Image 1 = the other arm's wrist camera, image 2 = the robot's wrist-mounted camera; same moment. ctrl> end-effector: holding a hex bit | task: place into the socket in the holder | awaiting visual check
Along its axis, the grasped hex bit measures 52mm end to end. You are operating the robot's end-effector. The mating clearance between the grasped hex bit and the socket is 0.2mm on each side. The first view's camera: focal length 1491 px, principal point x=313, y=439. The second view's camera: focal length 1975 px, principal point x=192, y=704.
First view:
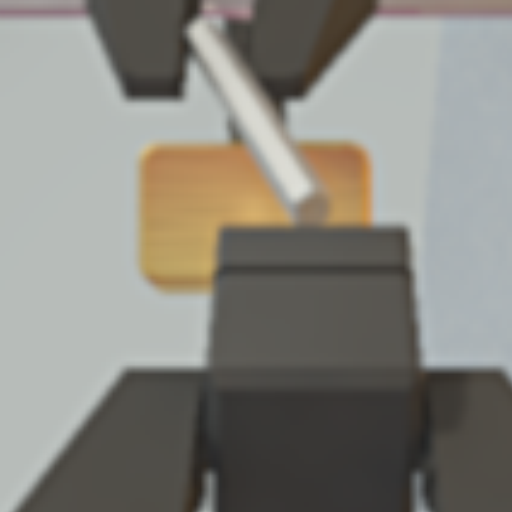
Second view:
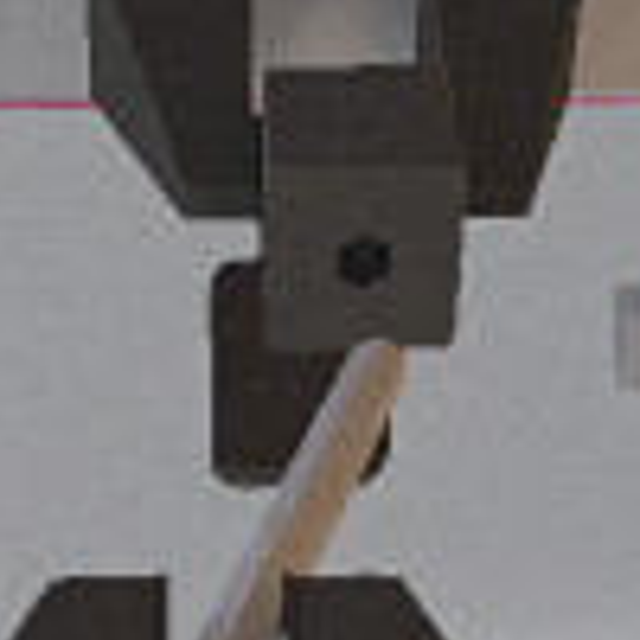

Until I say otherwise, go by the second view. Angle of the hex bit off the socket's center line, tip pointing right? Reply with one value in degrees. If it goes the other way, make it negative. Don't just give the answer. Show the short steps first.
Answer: Tip at x=380, y=361
30 mm back along its center line: x=283, y=554
If it were straight, that would be at x=407, y=575
The difference has a component of 119.7 px left
At about 13.74 px/mm, that's 119.7 / 13.74 = 8.7 mm
Its tail end leans asin(8.7 / 30) = 17° that way, so its tip points right
Final answer: 17

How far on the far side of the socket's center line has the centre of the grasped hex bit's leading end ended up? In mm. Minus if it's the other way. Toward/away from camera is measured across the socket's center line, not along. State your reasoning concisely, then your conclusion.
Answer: Tip at x=380, y=361, socket at x=364, y=261
Gap along the axis ≈ 24.0 mm
Pushed straight in, it lands at x=364, y=228
Its miss has a component of 31.7 px towards the camera
Scale that way ≈ 9.62 px/mm
Offset = 31.7 / 9.62 = 3.3 mm
Final answer: -3.3

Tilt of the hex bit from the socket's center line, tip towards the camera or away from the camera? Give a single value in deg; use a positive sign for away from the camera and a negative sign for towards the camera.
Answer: 5

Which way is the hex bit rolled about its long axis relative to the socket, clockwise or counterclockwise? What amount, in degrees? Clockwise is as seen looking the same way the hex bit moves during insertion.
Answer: 1° counterclockwise
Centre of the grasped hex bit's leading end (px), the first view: x=313, y=210
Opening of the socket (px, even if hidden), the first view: x=313, y=307
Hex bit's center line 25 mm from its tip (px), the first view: x=253, y=117
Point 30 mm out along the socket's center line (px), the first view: x=313, y=158
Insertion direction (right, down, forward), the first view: [0.00, 0.64, -0.77]
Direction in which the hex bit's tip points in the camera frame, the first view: [0.30, 0.58, -0.75]
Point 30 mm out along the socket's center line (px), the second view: x=384, y=434
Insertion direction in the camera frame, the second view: [0.01, -0.65, 0.76]
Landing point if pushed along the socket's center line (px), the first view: x=312, y=334

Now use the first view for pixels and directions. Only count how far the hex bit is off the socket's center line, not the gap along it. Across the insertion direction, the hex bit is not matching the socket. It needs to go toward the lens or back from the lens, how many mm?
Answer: Toward the lens, 3.3 mm.

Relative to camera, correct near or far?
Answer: Near
